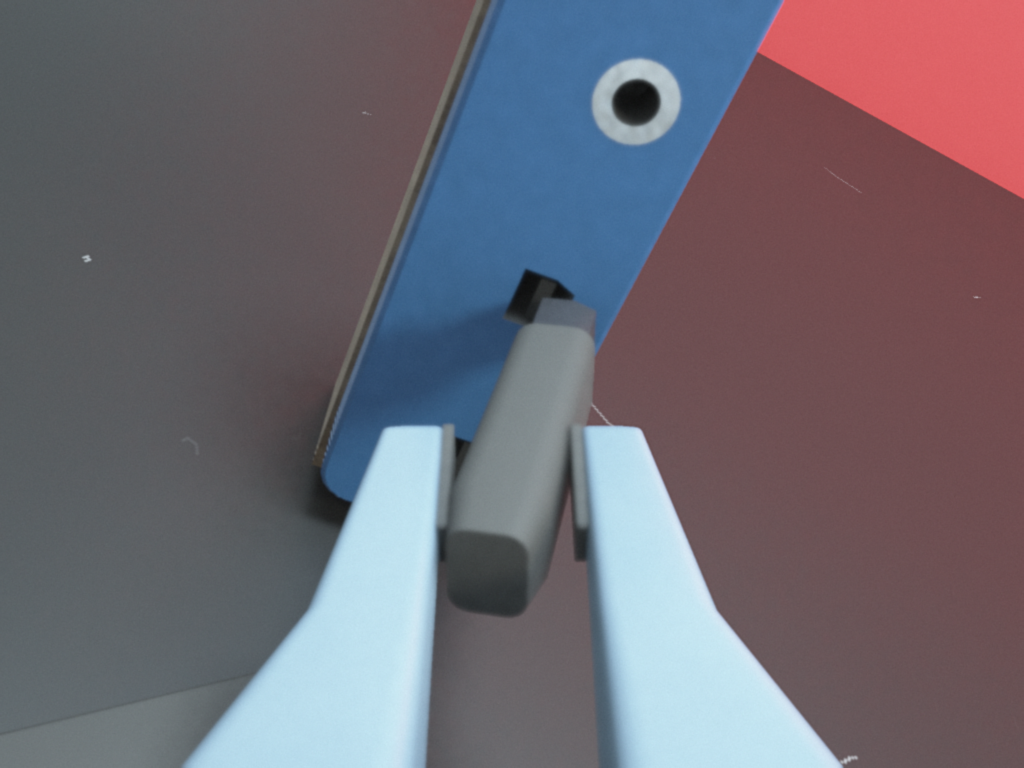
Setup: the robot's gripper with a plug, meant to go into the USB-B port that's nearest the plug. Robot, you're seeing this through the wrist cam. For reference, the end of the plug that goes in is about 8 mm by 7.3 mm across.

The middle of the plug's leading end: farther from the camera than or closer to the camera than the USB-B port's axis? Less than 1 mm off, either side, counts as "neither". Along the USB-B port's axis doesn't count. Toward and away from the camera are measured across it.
farther

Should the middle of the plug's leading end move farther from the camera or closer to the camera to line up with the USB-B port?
closer

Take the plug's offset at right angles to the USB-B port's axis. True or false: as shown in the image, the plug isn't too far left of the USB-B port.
True

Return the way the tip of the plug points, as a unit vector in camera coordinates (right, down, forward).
[0.20, -0.50, 0.84]

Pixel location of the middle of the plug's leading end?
x=568, y=325

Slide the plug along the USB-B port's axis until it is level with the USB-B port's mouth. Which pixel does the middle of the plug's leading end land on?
x=568, y=313

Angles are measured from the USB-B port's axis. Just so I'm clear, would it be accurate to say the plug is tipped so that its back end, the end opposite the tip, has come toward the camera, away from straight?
Yes

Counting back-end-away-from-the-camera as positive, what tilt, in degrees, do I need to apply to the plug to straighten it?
4 degrees

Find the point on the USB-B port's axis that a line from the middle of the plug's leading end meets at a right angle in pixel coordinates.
x=539, y=315

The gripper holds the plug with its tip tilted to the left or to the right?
The tip is tilted to the right.

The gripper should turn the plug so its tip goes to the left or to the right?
So the tip goes to the left.

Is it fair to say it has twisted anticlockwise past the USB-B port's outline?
Yes

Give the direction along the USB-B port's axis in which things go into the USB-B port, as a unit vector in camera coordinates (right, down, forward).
[0.03, -0.57, 0.82]

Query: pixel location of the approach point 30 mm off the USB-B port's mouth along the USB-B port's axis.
x=537, y=435

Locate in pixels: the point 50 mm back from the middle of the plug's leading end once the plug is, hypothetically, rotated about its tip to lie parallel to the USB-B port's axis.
x=574, y=593

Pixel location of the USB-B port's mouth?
x=540, y=303
